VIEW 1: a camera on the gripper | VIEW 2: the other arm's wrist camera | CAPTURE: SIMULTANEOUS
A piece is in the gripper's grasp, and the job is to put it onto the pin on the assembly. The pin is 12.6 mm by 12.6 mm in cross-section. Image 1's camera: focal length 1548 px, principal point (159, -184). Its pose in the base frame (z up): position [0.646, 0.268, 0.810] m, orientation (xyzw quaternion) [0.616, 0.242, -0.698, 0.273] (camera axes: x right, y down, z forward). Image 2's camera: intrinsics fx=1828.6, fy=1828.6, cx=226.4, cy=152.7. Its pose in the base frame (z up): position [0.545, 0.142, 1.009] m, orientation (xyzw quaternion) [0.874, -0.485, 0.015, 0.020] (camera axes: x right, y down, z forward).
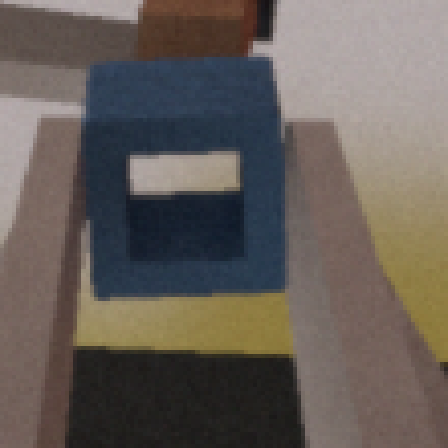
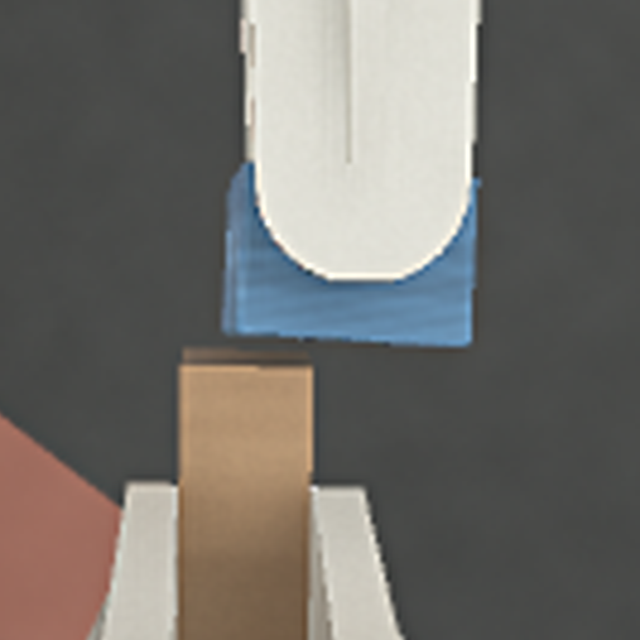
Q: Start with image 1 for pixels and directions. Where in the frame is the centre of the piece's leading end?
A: (183, 142)

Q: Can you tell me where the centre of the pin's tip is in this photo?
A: (189, 65)

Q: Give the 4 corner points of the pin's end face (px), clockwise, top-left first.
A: (137, 12), (242, 18), (239, 117), (136, 111)

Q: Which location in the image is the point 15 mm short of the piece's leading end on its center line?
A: (185, 204)

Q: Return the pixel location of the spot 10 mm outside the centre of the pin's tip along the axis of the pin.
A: (180, 97)

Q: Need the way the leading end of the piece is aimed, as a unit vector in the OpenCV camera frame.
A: [0.00, -0.25, 0.97]

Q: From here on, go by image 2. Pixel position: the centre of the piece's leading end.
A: (339, 339)

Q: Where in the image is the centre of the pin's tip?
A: (246, 358)

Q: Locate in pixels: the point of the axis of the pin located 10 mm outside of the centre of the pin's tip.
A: (248, 256)

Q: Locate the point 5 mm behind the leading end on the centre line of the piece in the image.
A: (341, 289)

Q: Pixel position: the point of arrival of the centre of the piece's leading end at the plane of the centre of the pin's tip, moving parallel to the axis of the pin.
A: (338, 360)

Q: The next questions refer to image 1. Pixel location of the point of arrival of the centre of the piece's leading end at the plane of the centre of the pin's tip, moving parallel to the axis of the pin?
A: (185, 136)

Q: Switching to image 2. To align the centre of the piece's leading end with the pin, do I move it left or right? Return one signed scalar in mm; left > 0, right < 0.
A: 9.1

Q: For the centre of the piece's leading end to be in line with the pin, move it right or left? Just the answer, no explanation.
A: Left

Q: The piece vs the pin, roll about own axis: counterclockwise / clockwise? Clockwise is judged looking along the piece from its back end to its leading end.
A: Counterclockwise

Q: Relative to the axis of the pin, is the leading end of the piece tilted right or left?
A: Left

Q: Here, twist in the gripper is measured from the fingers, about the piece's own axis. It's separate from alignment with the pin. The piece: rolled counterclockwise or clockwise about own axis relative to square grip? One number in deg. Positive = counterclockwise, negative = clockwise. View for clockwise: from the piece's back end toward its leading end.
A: 4

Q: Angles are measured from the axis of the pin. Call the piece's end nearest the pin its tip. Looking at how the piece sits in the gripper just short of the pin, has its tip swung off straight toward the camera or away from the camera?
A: Its tip has swung 7° toward the camera.

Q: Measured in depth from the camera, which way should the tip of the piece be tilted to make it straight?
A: Away from the camera
